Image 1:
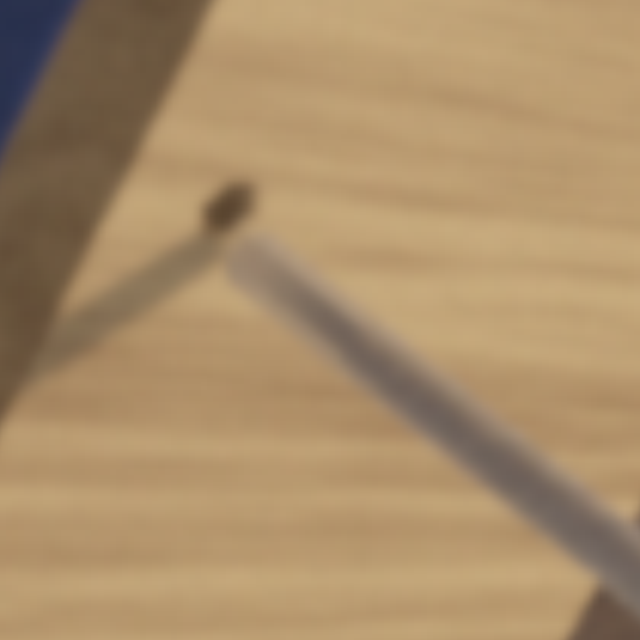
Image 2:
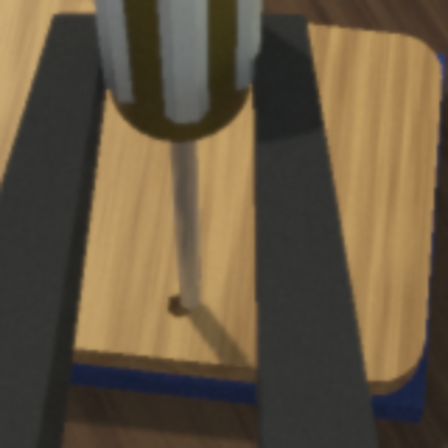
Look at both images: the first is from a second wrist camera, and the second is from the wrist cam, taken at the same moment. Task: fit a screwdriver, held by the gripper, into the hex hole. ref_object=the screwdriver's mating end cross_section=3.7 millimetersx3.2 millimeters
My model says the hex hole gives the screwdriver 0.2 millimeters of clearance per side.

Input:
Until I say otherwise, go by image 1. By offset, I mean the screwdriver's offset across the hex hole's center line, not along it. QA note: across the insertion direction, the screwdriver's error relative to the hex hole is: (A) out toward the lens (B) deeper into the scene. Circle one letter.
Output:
B
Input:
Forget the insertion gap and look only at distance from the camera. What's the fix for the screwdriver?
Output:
Move it toward the camera.
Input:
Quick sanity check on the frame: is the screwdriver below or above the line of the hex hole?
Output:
Below
